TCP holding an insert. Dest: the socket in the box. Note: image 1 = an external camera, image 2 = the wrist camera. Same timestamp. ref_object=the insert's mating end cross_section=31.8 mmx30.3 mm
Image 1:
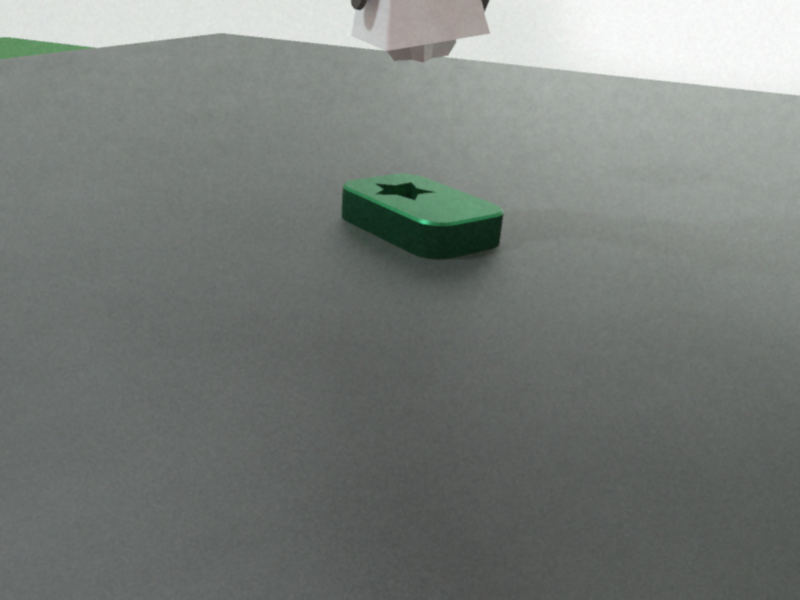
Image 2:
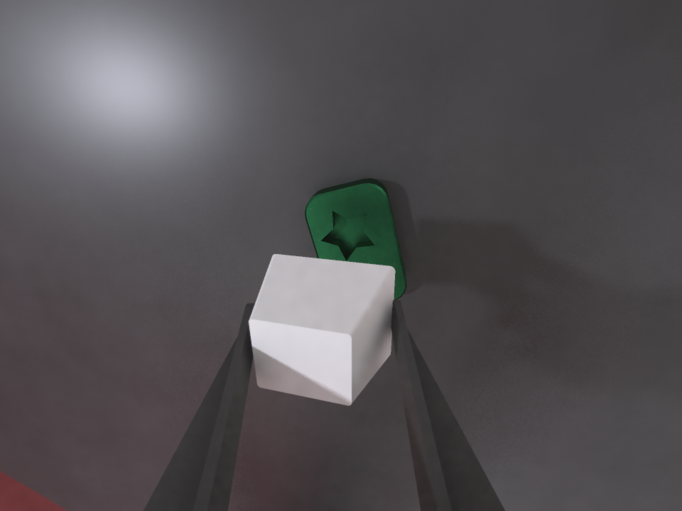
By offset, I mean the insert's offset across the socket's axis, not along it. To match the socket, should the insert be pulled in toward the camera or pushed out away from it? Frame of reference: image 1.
Pushed out

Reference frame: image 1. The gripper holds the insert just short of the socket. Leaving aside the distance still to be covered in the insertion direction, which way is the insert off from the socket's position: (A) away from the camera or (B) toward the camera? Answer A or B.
B

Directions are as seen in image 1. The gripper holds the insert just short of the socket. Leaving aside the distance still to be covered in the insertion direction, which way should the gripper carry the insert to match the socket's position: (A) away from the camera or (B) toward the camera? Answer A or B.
A

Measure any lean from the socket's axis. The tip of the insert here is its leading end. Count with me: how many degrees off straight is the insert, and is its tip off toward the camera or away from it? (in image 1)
6 degrees, away from the camera.

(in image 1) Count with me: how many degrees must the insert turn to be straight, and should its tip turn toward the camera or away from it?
6 degrees, toward the camera.

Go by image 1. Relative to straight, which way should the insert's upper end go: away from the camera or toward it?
Its upper end should go away from the camera.

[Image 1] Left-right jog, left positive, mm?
3.6 mm

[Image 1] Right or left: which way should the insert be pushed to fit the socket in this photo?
It should be pushed to the left.

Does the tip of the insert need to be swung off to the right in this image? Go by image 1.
No.

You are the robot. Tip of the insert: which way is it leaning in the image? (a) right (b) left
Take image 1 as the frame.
a
